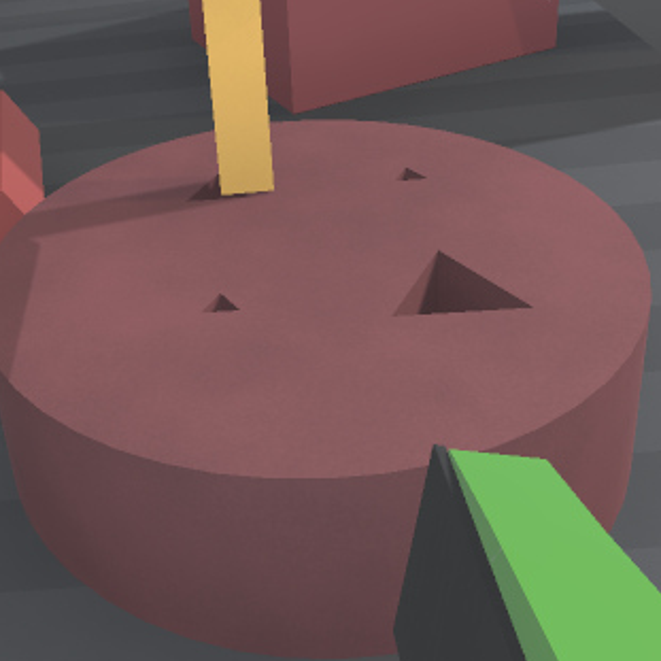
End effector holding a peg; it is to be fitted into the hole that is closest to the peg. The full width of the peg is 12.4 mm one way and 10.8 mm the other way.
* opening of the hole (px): (217, 190)
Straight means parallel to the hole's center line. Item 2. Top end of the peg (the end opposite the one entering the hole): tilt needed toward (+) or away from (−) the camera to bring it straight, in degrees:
3°
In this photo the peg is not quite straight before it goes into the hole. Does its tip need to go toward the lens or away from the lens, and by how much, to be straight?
Away from the lens, 3°
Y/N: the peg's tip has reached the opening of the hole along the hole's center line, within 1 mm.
yes
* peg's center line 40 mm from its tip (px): (232, 25)
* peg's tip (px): (246, 186)
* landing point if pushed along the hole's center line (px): (247, 188)
